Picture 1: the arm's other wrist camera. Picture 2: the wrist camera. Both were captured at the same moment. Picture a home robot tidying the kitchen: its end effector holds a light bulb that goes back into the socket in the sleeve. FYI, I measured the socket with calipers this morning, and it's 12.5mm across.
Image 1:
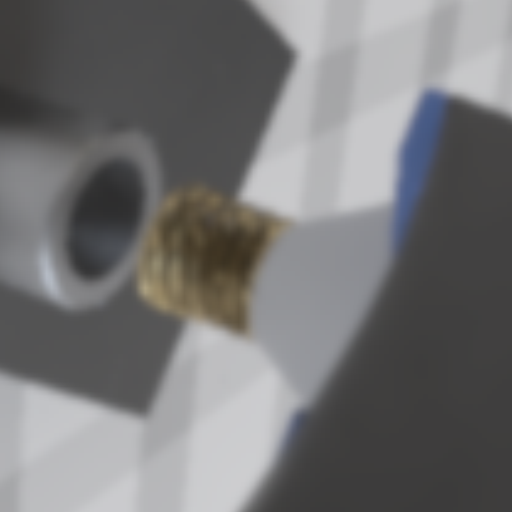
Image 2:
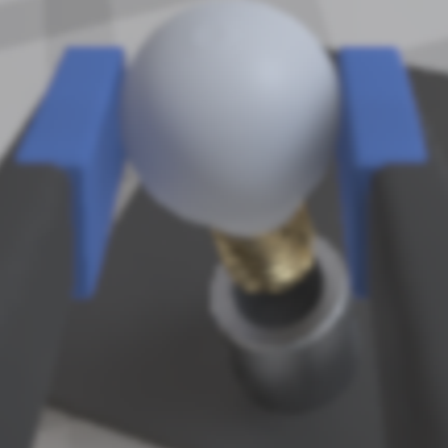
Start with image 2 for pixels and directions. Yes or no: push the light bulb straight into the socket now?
Yes. It's lined up and straight, so guide it straight in.
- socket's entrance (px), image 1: (107, 219)
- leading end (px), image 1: (173, 244)
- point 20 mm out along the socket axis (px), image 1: (291, 286)
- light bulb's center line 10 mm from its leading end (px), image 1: (266, 278)
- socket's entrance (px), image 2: (277, 285)
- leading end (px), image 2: (268, 251)
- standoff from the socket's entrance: 7.5 mm
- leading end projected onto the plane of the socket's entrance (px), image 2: (278, 285)
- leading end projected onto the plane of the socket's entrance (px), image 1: (107, 220)
